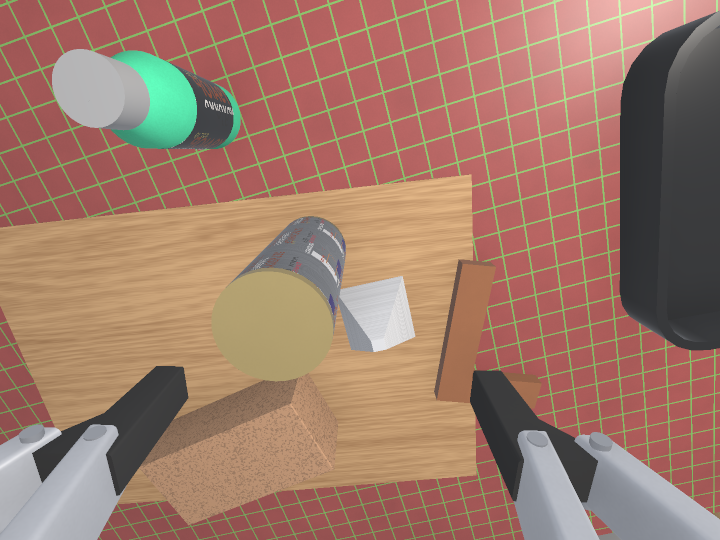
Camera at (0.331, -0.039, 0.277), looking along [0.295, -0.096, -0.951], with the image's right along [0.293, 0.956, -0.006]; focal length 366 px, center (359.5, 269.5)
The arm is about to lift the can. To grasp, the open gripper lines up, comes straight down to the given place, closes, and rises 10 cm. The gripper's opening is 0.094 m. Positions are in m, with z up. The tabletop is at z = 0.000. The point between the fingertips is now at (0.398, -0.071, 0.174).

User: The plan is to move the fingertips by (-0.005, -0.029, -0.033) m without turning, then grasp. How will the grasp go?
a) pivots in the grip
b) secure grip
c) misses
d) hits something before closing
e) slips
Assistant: c

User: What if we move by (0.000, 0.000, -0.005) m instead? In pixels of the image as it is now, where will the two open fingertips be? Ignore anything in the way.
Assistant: (193, 373) and (467, 377)

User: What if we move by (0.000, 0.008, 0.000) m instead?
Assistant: (209, 376) and (496, 380)

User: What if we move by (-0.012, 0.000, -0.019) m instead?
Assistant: (195, 324) and (451, 328)

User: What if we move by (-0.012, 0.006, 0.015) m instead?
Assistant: (160, 375) and (497, 380)

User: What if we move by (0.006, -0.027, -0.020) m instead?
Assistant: (153, 382) and (392, 385)

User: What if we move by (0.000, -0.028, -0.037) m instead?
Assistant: (167, 347) and (384, 350)

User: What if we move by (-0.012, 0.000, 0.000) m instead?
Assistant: (170, 353) and (463, 357)
